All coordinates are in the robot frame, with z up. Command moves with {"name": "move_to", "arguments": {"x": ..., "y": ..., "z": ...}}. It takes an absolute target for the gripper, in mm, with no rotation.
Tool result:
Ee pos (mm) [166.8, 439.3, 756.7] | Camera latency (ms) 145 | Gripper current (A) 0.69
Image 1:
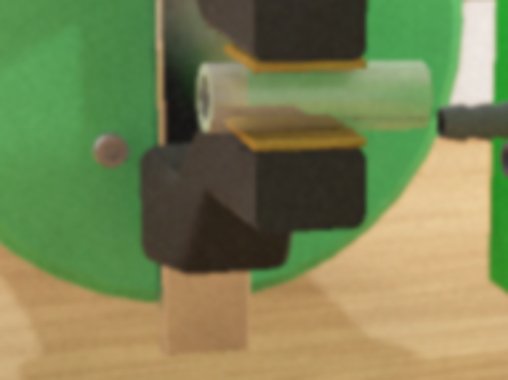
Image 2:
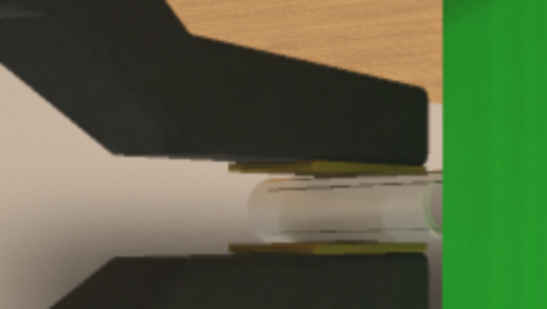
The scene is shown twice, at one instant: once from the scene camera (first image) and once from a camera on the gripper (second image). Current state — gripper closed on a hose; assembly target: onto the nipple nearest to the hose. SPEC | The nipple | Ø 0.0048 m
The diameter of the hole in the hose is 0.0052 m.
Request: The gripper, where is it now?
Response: [166.8, 439.3, 756.7]
